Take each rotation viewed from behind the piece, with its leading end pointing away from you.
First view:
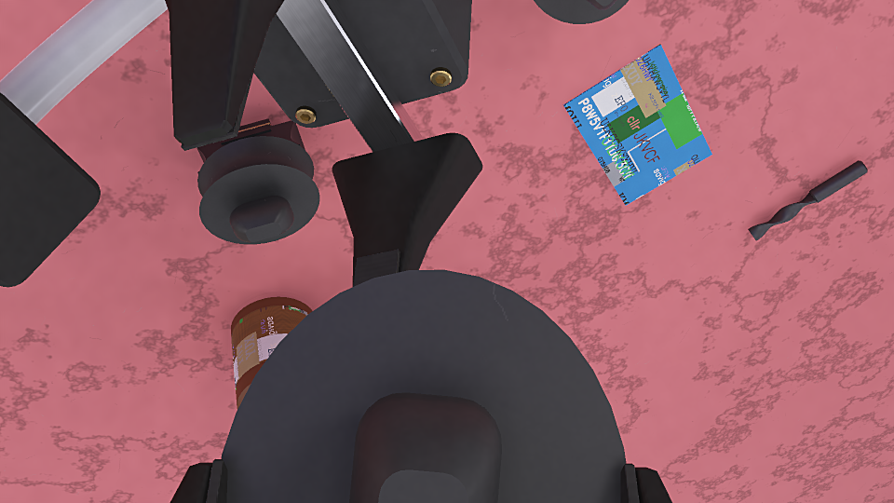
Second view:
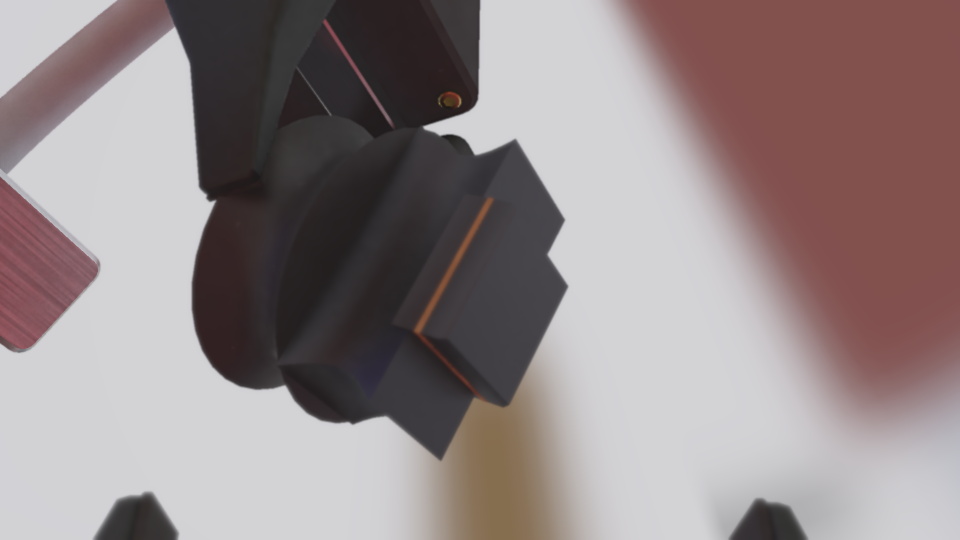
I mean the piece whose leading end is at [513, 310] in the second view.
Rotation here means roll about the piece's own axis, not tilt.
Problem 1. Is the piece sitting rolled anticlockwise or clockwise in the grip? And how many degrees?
Clockwise, 4 degrees
